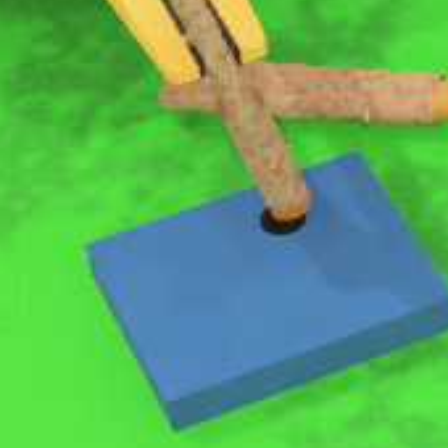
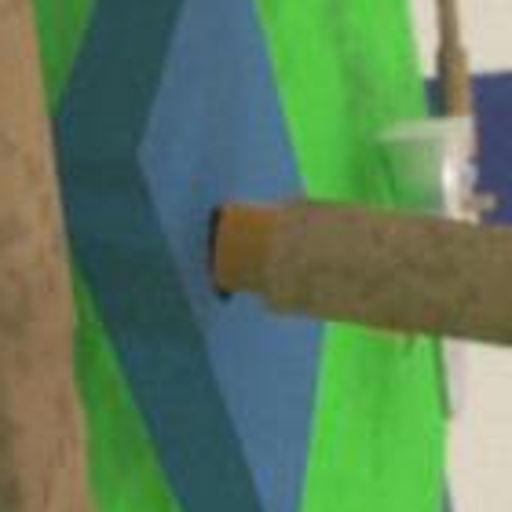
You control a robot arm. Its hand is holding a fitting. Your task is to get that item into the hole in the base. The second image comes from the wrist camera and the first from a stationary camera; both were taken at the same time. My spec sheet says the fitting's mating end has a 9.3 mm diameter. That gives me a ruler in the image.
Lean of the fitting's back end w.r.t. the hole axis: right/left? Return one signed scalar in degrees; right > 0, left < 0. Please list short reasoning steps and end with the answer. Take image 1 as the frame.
Tip at (291,205)
50 mm back along its center line: (205,34)
If it were straight, that would be at (264,25)
The difference has a component of 60.4 px left
At about 5.0 px/mm, that's 60.4 / 5.0 = 12.1 mm
Its back end leans asin(12.1 / 50) = 14° that way, so its tip points right
=> -14
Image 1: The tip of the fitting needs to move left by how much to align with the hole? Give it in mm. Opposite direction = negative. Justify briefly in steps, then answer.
Tip at (291,205), hole at (282,218)
Gap along the axis ≈ 1.2 mm
Pushed straight in, it lands at (292,209)
Its miss has a component of 10.9 px right
Scale that way ≈ 4.68 px/mm
Offset = 10.9 / 4.68 = 2.3 mm
=> 2.3
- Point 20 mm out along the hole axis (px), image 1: (272,149)
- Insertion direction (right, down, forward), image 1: [0.03, 0.70, 0.71]
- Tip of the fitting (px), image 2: (224,243)
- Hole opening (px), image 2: (221,255)
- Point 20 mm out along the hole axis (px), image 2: (411,239)
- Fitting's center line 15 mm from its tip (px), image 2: (369,265)
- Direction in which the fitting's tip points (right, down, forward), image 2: [-0.99, -0.15, -0.02]
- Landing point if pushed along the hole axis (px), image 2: (212,244)
